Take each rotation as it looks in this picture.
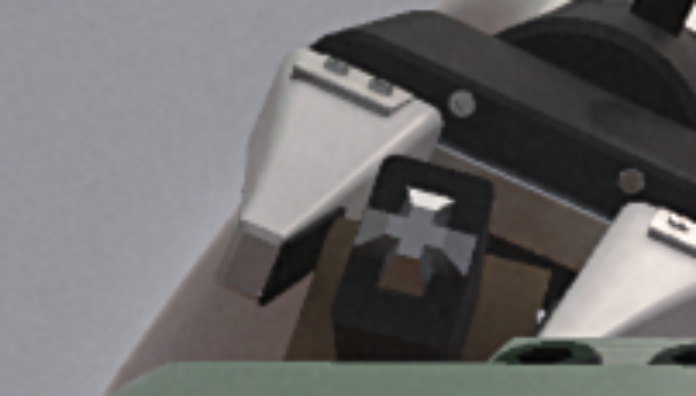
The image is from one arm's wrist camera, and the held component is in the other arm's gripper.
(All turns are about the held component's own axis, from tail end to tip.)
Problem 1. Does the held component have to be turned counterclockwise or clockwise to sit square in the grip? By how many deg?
clockwise, 10°
